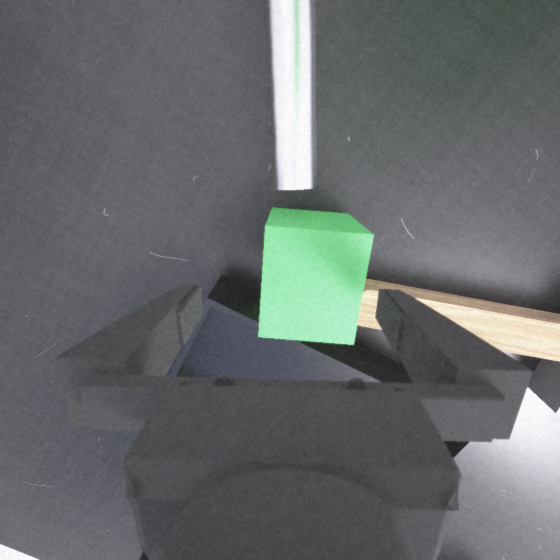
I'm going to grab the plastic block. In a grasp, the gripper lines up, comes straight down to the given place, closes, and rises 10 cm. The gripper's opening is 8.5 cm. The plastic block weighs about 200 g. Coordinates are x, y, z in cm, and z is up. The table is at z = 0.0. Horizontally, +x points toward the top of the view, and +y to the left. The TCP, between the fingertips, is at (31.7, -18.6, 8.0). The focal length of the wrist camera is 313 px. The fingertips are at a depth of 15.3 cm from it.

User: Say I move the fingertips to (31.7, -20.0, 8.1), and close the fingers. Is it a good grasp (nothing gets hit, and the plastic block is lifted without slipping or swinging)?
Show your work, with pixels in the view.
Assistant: Open fingertips: (231, 301) and (406, 305)
Their height above the table: 8.1 cm
Way in: clear.
Between the pads: nothing. They close 1.1 cm short of it.
Answer: No.

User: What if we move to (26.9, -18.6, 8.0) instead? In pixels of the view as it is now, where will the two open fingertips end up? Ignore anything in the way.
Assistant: (210, 381) and (367, 385)

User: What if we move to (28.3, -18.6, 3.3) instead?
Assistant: (224, 318) and (352, 321)
